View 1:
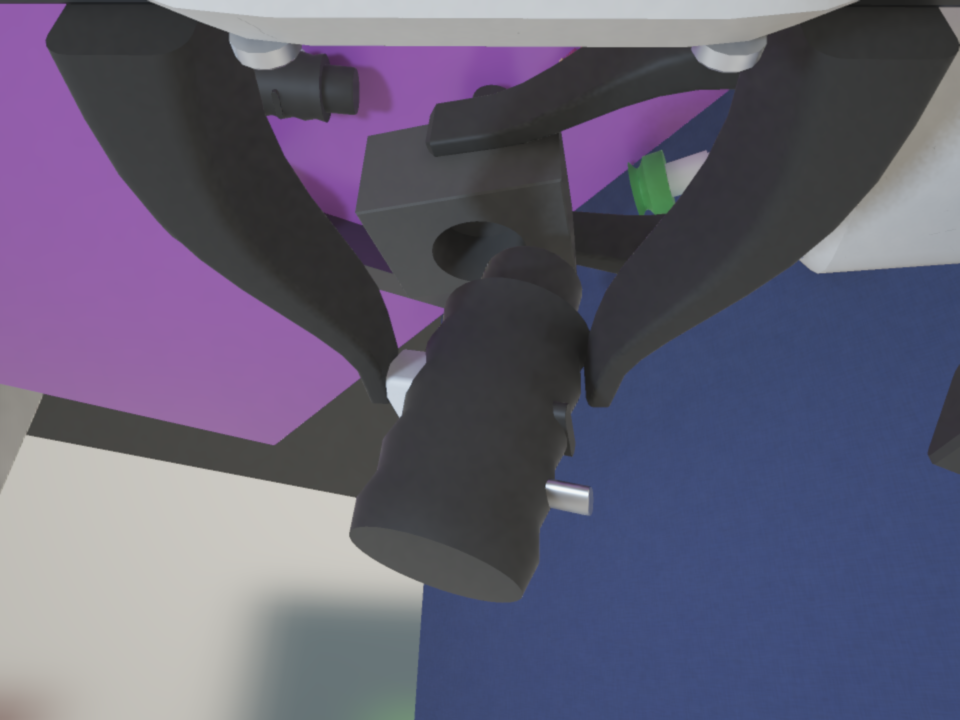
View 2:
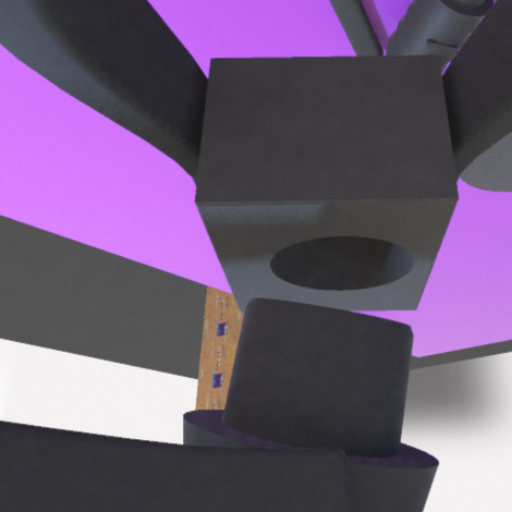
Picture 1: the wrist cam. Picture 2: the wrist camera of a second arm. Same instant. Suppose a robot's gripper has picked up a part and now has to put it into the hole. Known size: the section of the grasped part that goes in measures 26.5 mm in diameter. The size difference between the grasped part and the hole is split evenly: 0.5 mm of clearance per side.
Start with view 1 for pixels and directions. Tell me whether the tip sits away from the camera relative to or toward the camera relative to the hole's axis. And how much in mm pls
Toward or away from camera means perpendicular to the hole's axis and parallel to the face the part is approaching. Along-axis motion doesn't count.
toward, 6 mm

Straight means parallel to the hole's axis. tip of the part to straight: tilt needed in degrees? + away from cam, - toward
-8°

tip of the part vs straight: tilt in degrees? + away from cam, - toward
+8°

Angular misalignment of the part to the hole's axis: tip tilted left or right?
right
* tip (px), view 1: [533, 282]
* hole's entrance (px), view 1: [479, 253]
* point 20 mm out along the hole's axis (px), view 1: [478, 312]
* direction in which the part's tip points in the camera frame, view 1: [0.30, -0.78, 0.55]
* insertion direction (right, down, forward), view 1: [0.02, -0.88, 0.47]
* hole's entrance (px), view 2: [342, 266]
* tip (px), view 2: [330, 312]
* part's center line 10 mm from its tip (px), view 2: [319, 379]
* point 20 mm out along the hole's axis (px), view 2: [345, 375]
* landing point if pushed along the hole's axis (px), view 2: [329, 231]
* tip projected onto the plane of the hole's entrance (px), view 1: [532, 240]
